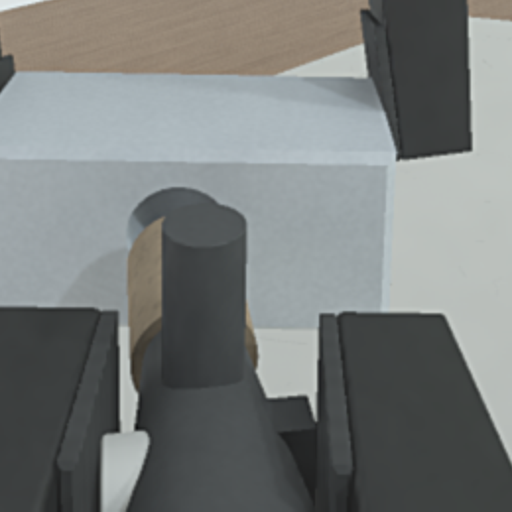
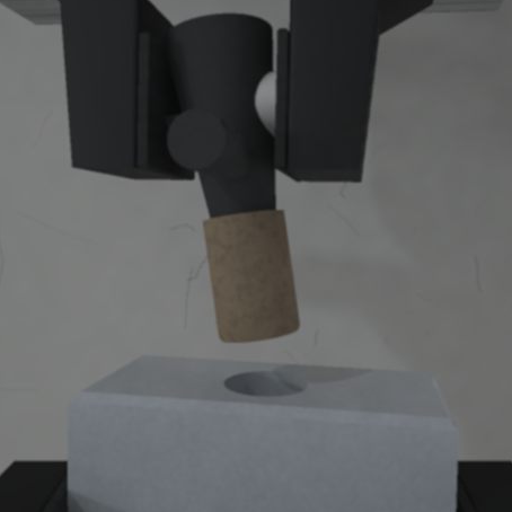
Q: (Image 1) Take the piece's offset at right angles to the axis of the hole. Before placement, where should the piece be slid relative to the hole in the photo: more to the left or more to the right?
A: It should be slid more to the left.
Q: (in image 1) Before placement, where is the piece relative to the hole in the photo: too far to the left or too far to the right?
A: It's too far to the right.
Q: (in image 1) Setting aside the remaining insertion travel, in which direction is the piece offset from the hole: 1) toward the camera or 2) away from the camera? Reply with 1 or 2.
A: 1
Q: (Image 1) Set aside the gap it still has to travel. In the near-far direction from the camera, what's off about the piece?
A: It's too near the camera.
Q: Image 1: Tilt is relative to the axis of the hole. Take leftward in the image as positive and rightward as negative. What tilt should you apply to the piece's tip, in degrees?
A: -10°
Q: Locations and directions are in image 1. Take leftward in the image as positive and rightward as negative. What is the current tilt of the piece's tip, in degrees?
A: 10°
